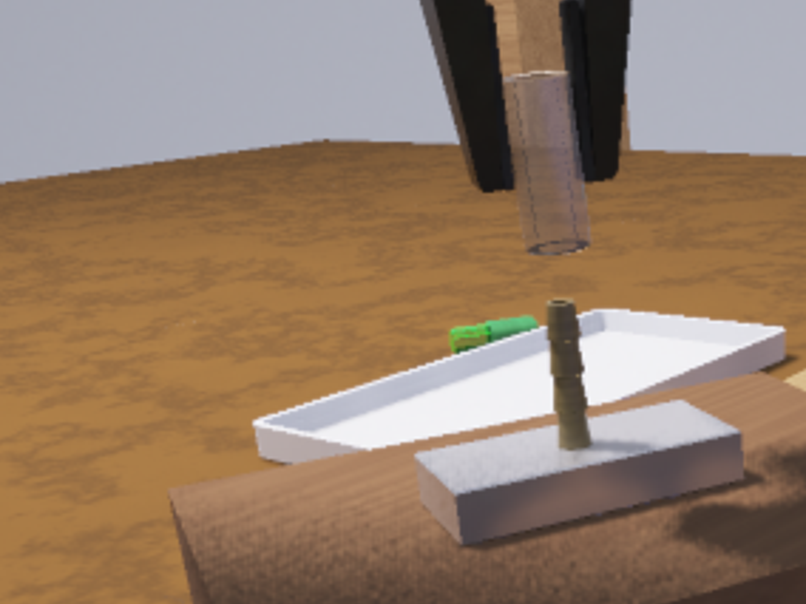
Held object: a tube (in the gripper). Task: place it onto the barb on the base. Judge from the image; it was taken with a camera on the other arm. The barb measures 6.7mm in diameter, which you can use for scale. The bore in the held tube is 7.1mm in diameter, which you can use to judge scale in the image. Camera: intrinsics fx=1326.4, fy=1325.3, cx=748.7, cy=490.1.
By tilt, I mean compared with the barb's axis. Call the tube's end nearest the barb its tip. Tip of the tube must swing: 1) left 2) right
1
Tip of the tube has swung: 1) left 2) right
2
